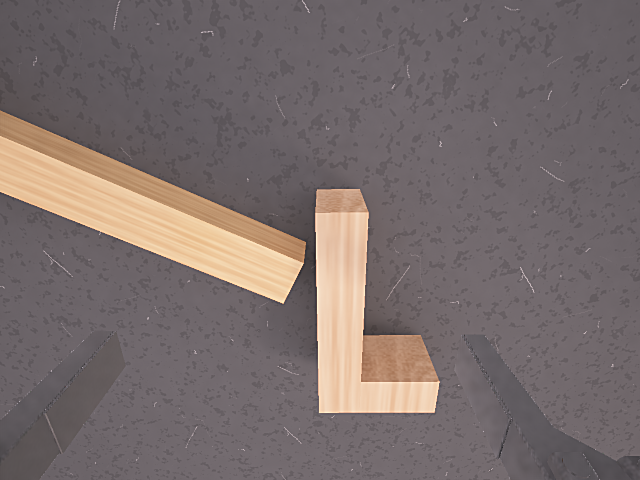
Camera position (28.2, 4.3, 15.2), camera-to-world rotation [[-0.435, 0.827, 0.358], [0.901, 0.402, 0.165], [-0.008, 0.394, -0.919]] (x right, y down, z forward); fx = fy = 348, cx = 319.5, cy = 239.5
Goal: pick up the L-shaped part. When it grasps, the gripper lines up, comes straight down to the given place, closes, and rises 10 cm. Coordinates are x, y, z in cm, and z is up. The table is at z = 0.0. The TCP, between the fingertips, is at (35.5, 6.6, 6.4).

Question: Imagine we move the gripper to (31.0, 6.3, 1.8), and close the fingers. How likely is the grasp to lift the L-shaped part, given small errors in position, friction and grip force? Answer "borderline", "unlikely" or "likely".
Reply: borderline

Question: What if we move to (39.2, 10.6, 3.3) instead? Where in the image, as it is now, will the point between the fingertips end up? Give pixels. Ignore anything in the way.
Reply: (341, 392)

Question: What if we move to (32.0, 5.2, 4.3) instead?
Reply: (299, 217)

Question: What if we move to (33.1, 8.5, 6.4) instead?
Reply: (378, 315)

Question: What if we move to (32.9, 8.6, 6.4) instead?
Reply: (384, 312)

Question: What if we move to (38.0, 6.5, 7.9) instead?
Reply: (248, 443)

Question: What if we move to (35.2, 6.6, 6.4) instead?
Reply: (293, 343)

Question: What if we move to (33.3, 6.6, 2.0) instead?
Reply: (319, 240)
